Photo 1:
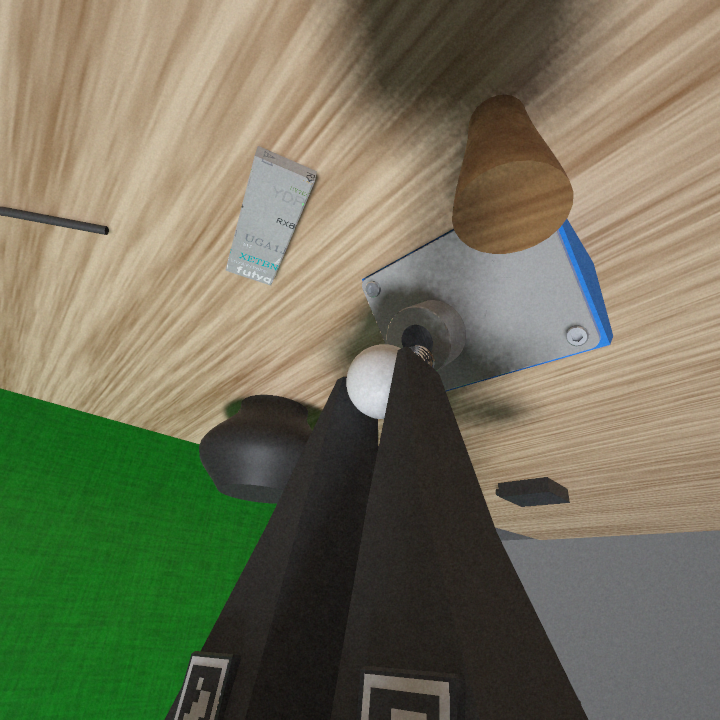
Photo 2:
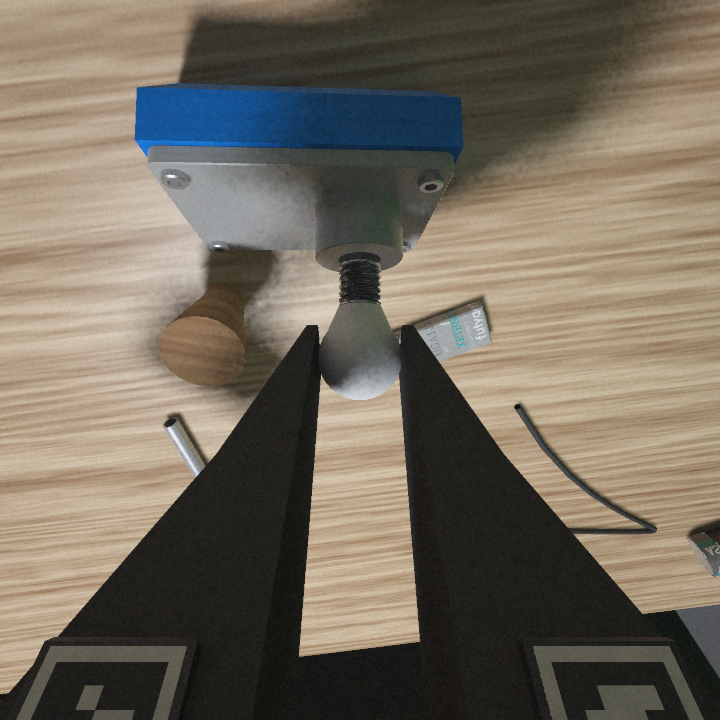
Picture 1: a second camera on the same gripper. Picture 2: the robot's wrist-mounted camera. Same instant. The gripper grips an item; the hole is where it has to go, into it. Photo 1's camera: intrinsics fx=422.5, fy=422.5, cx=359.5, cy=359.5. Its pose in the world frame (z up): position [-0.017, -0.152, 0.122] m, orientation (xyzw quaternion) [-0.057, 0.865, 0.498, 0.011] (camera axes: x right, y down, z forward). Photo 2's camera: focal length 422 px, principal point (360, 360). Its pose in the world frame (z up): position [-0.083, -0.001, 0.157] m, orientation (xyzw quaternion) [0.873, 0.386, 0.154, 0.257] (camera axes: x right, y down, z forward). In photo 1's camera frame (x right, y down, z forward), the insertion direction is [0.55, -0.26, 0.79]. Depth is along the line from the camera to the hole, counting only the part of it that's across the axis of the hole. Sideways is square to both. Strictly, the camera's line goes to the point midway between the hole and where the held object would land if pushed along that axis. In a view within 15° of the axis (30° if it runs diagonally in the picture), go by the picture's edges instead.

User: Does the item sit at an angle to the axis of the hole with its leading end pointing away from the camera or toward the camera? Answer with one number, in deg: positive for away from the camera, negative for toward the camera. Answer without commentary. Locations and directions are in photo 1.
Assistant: 1
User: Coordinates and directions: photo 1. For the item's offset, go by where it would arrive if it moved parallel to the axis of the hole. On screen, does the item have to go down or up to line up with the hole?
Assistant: Up
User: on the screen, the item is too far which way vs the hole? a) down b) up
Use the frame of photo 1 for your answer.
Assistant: a
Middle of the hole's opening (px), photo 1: (416, 341)
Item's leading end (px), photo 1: (419, 360)
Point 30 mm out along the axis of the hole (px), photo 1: (373, 363)
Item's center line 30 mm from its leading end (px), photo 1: (377, 385)
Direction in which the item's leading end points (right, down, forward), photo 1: [0.54, -0.24, 0.81]
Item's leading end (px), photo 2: (359, 265)
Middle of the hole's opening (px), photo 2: (359, 259)
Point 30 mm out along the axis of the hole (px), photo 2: (362, 360)
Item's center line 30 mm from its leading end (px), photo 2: (359, 372)
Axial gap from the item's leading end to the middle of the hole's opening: 4.0 mm
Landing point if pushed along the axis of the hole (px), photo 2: (359, 251)
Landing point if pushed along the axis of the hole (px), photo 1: (424, 358)
